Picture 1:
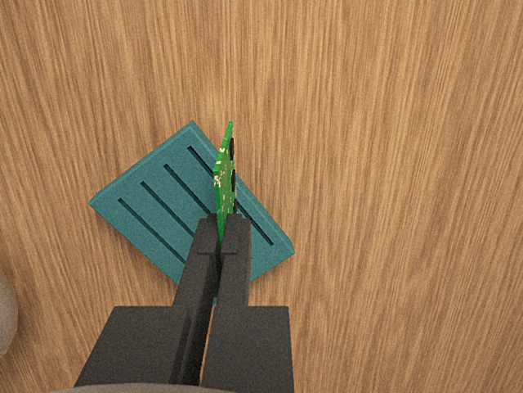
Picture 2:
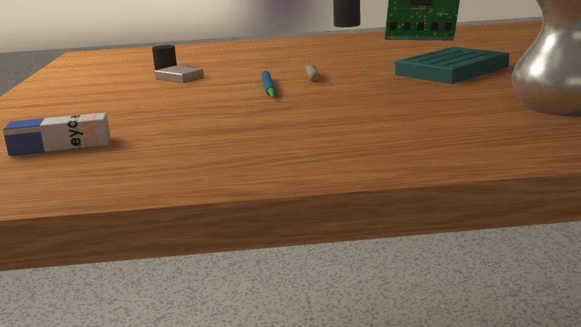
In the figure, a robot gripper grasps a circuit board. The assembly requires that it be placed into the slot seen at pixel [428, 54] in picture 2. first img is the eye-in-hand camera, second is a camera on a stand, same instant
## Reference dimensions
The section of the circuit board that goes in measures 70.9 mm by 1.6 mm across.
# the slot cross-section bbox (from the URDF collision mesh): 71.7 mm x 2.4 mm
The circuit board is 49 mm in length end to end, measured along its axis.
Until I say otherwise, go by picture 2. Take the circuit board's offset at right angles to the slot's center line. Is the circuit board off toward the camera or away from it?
toward
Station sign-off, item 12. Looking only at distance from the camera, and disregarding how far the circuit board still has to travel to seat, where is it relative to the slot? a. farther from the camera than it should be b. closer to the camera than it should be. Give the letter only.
b
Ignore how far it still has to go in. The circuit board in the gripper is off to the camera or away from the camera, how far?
To the camera, 2.2 mm.
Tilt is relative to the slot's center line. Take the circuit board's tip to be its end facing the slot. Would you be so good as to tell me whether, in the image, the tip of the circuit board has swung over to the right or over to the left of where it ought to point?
It has swung 6.2° over to the left.
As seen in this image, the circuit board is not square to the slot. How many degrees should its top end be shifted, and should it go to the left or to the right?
6.2 degrees, to the left
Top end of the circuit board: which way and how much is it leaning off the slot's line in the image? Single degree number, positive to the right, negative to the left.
6.2°
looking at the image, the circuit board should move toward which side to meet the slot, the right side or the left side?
the right side
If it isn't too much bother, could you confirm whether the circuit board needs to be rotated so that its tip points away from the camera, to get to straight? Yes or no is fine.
No
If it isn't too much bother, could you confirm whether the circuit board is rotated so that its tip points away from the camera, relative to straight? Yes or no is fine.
Yes
